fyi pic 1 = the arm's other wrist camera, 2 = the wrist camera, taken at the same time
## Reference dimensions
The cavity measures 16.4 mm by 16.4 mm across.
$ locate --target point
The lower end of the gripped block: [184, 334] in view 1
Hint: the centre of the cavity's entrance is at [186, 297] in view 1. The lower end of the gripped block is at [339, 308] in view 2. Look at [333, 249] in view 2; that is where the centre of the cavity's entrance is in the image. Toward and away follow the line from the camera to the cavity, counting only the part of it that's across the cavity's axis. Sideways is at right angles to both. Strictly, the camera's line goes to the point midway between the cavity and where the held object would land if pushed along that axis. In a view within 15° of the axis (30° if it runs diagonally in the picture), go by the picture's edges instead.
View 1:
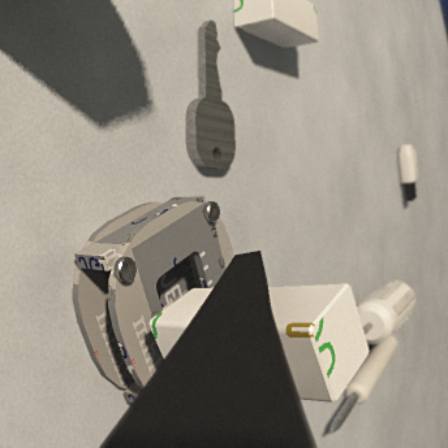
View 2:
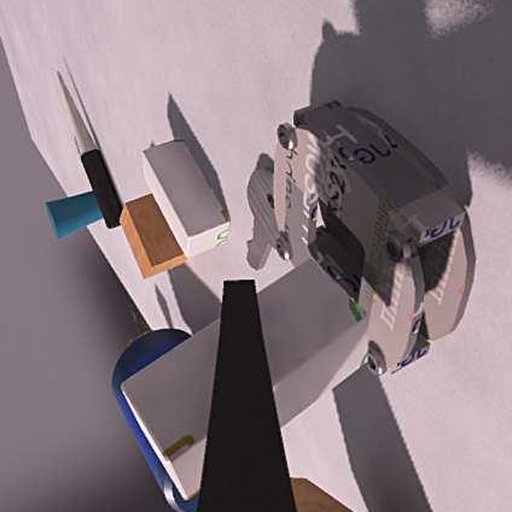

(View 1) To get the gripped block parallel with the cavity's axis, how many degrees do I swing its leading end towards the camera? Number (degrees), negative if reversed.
8
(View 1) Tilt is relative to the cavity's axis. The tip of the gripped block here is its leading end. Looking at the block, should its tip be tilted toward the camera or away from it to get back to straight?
toward
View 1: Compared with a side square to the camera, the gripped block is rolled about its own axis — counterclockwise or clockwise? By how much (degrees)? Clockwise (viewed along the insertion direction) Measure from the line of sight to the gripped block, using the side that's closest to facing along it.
counterclockwise, 35 degrees
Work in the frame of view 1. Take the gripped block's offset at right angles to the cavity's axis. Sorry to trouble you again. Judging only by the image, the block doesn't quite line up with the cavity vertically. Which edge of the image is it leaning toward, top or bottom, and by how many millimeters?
Bottom, 7.8 mm
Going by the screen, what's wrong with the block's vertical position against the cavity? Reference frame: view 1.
It's low
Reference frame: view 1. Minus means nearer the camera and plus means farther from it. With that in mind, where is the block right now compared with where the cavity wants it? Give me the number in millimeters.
-9.2 mm
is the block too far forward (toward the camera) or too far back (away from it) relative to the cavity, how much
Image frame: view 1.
too far forward, 9.2 mm
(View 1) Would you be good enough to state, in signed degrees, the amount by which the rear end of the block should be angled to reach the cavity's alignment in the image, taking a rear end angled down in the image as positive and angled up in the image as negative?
+3°
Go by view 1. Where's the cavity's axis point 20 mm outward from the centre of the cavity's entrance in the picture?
[267, 304]
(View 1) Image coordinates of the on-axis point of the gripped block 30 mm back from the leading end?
[317, 341]
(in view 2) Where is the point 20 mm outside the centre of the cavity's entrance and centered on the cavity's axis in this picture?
[235, 294]
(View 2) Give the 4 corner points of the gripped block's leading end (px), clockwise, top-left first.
[311, 257], [367, 313], [367, 359], [315, 304]
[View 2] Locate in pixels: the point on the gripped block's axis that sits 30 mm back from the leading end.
[180, 423]
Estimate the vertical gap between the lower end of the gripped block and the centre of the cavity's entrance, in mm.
7.3 mm
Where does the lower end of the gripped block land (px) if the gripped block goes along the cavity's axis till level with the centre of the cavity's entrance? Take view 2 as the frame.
[375, 290]
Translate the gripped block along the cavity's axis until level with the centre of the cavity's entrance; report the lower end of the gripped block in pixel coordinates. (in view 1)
[155, 330]
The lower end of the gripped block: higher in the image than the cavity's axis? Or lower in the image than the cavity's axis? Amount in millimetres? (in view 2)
lower, 9.3 mm
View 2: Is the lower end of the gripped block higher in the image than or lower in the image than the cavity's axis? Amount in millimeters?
lower, 9.3 mm
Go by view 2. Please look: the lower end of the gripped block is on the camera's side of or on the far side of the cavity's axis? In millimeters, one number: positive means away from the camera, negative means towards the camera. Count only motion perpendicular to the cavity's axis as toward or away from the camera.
-7.6
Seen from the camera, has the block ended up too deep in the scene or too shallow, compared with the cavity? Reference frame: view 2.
Too shallow
